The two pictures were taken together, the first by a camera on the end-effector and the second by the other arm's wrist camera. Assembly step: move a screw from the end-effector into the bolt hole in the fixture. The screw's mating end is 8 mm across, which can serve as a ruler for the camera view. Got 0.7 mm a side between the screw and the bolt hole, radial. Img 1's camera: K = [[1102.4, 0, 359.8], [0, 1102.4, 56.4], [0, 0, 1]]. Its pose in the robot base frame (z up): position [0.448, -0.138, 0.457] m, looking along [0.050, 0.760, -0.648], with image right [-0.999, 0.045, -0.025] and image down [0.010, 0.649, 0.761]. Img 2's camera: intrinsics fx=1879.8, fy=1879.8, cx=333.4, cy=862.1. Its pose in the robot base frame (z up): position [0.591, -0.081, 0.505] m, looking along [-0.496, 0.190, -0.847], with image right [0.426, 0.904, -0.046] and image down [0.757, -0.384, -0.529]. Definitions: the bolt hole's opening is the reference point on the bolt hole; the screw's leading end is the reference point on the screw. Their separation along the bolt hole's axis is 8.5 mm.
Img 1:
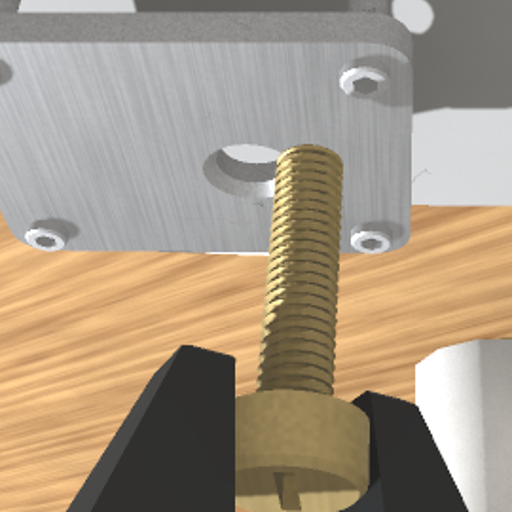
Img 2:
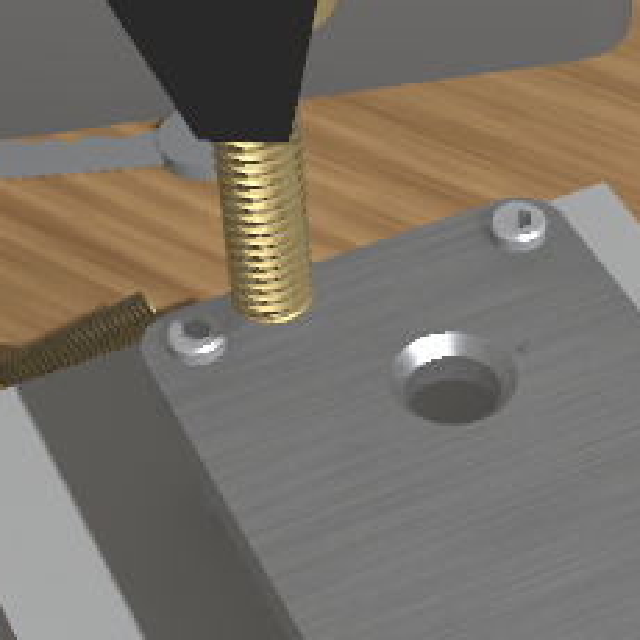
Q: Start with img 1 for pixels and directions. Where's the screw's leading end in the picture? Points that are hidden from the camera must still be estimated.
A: (310, 162)
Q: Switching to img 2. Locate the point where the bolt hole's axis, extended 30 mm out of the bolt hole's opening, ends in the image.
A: (455, 109)
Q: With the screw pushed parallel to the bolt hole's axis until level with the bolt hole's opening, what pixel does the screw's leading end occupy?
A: (278, 365)
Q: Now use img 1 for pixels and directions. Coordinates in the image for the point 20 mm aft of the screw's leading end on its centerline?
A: (299, 319)
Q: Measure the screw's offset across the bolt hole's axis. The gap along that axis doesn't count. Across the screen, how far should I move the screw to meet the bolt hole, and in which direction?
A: 7.2 mm to the left
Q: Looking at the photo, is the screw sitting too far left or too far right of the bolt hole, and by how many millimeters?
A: Too far right, 7.2 mm
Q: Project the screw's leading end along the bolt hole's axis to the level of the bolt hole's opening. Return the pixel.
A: (314, 105)
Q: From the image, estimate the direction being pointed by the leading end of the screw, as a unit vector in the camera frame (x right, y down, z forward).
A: [0.03, -0.76, 0.65]
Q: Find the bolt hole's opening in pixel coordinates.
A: (250, 172)
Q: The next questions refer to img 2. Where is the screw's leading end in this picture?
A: (272, 298)
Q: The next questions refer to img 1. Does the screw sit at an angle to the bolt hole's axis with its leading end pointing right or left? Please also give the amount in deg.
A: 0 deg
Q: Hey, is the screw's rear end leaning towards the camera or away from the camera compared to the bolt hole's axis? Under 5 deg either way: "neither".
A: neither
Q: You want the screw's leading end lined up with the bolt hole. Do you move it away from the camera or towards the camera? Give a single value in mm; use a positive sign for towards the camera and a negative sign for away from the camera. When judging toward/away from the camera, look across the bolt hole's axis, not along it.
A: -15.5
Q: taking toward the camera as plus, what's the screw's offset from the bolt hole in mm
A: +15.5 mm
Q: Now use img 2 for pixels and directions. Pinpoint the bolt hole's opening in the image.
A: (452, 377)
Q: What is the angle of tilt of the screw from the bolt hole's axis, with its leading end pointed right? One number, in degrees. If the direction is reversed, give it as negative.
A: 0
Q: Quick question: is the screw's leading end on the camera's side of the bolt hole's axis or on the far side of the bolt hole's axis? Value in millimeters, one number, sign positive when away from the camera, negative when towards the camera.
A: 2.9
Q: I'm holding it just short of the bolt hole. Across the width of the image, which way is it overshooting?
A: To the left.
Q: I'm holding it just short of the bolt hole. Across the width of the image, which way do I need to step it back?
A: To the right.
